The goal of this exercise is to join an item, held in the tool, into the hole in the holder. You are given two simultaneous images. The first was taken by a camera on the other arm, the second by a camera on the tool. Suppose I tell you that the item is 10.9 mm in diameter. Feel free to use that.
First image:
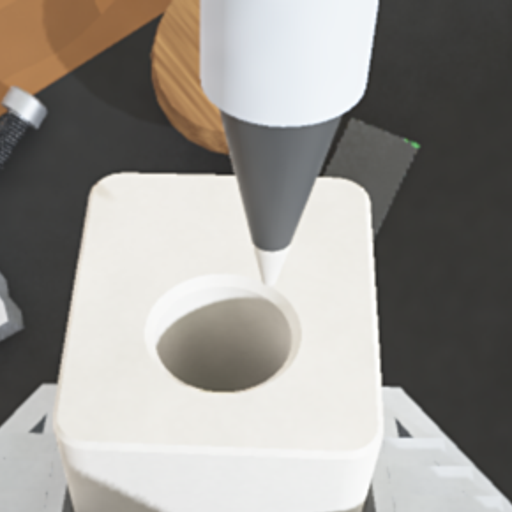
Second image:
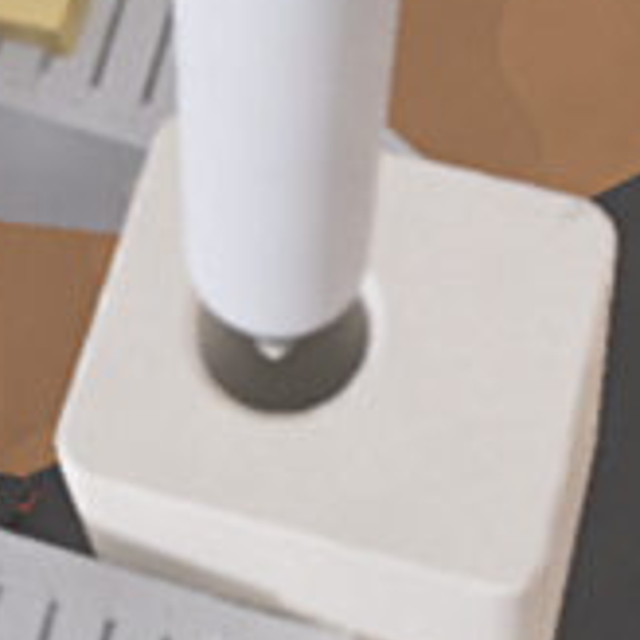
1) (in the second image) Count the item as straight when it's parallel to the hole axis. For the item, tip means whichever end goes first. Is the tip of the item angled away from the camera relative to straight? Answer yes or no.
yes
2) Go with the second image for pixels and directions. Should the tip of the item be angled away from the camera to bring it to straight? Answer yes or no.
no
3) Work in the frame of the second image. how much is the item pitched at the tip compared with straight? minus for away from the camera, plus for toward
-2°
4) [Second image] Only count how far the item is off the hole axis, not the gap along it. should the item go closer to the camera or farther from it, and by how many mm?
farther from the camera, 4 mm
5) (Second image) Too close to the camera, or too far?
Too close.
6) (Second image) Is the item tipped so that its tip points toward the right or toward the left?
Its tip points toward the left.
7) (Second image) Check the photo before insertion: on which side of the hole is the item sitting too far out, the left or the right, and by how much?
The left, 1 mm
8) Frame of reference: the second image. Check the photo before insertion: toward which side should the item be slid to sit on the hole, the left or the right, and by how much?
The right, 1 mm
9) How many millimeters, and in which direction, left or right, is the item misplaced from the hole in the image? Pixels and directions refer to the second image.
1 mm, left
